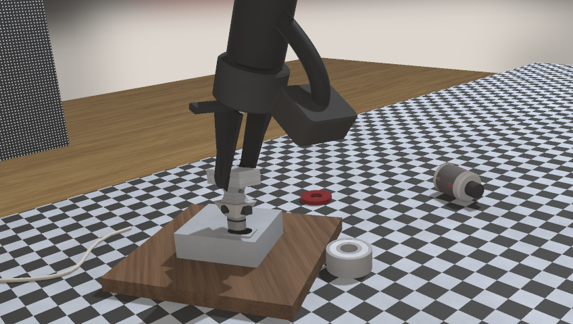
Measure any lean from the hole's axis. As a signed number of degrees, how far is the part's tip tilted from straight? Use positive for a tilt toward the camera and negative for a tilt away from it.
+12°

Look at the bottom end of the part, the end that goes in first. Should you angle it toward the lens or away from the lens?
away

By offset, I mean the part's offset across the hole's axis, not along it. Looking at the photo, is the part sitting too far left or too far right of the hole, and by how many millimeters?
Too far left, 2 mm

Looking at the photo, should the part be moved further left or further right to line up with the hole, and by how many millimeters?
Further right, 2 mm

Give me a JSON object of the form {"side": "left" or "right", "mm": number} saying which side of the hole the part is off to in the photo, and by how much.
{"side": "left", "mm": 2}
